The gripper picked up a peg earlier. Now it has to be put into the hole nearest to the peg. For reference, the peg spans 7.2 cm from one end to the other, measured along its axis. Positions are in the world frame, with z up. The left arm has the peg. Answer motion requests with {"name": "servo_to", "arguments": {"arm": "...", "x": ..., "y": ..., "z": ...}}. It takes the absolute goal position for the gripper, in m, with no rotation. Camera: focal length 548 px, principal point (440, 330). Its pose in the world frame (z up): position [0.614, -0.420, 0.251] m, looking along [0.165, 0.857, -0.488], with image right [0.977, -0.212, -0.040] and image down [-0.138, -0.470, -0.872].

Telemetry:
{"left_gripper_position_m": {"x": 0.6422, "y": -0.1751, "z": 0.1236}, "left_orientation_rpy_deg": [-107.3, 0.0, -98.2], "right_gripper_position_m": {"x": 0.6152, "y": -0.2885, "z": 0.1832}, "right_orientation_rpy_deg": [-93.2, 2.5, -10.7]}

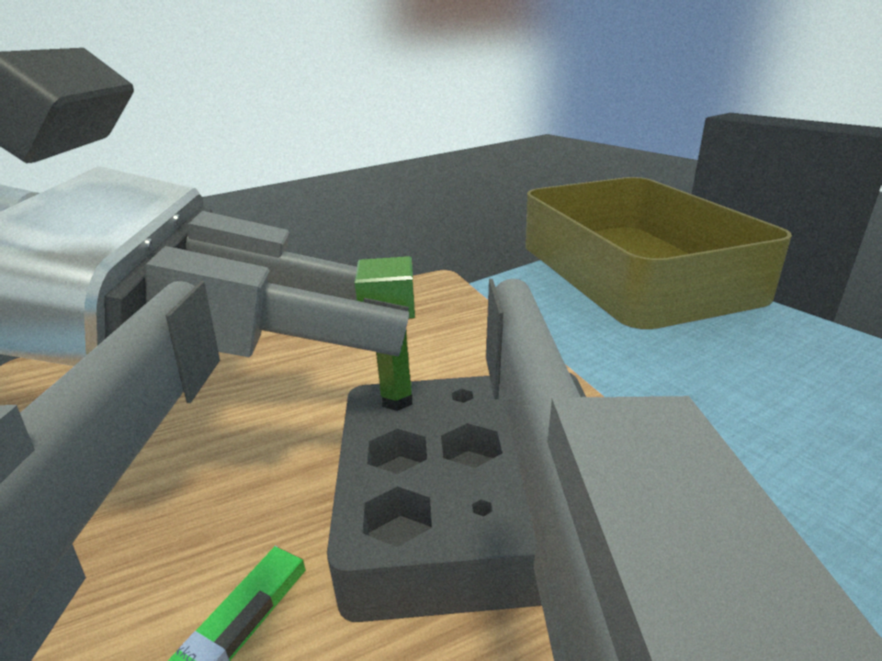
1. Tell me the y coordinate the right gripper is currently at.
-0.2885 m
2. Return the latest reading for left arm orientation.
[-107.3, 0.0, -98.2]
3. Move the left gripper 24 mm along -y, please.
{"name": "servo_to", "arguments": {"arm": "left", "x": 0.6422, "y": -0.1991, "z": 0.1236}}
